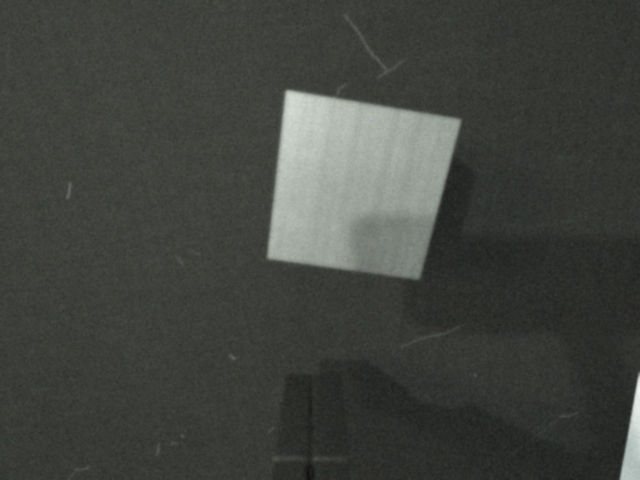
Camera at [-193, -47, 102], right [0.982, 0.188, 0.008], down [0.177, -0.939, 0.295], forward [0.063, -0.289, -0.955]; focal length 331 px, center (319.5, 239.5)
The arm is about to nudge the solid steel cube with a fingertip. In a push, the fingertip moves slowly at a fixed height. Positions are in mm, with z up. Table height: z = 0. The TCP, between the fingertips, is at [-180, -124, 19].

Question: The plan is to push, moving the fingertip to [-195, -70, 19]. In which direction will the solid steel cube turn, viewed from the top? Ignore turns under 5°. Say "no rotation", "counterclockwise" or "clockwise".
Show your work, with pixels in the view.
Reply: The push goes from [312, 402] to [291, 228].
In the view, it goes mostly up.
The center of mass is at [350, 182].
The push's line passes left of the center of mass.
Pushing up, left of the center of mass, turns it clockwise.
Answer: clockwise

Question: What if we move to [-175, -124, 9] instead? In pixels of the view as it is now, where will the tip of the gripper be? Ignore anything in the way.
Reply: [325, 382]

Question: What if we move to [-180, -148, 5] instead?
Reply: [301, 425]

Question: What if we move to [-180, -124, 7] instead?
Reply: [312, 376]

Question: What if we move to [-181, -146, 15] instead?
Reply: [298, 445]

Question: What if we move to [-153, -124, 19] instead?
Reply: [394, 414]

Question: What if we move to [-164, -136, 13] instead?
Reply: [352, 425]
